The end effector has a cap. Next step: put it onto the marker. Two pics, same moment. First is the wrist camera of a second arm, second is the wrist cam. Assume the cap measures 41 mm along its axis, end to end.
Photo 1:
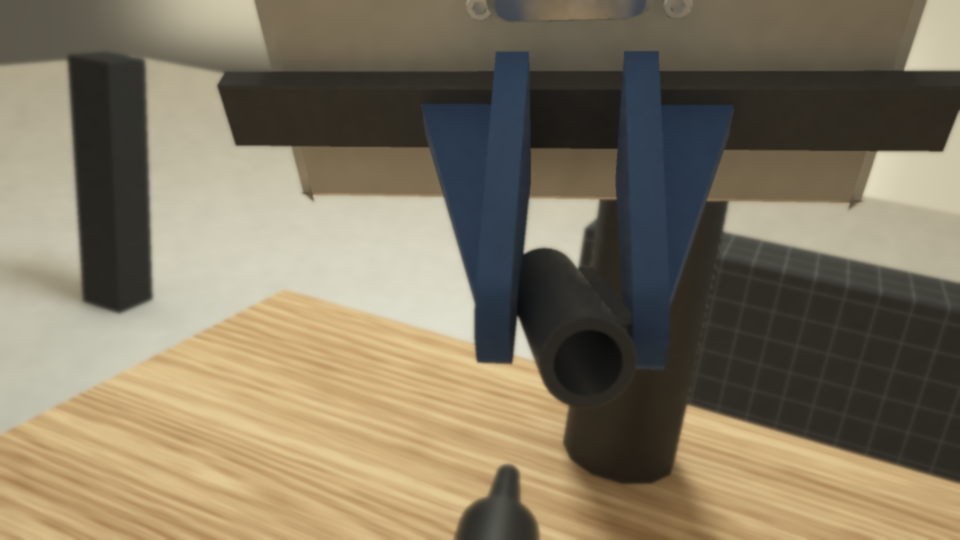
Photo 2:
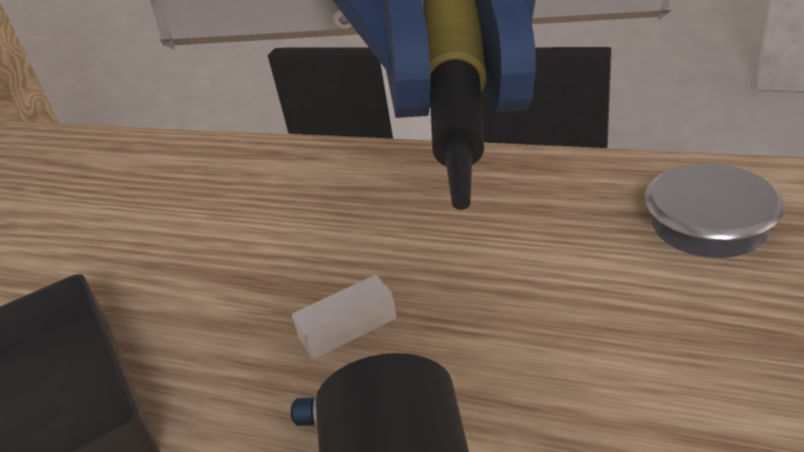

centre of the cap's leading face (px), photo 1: (588,363)
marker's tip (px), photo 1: (508,475)
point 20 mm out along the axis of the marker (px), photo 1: (520,397)
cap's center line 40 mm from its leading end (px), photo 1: (544,283)
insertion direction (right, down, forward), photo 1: [-0.11, 0.22, -0.97]
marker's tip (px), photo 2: (461,203)
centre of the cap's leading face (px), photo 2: (384,393)
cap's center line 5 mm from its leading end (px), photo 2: (392,443)
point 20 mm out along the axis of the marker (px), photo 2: (468,339)
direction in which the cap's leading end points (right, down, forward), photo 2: [-0.15, -0.68, 0.72]
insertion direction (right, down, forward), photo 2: [0.02, -0.69, 0.72]
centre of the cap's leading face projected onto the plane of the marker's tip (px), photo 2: (394,190)
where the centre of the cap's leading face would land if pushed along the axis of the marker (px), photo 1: (593,459)
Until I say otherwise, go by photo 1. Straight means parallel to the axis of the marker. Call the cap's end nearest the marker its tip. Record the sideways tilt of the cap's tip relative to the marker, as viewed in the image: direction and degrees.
Right, 10°
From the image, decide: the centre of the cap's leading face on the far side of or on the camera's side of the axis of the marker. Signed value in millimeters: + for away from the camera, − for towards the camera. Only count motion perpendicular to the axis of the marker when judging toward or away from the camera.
-2.2
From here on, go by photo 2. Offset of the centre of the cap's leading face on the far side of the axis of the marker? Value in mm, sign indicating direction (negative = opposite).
-2.0
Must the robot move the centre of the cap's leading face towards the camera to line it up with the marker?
no
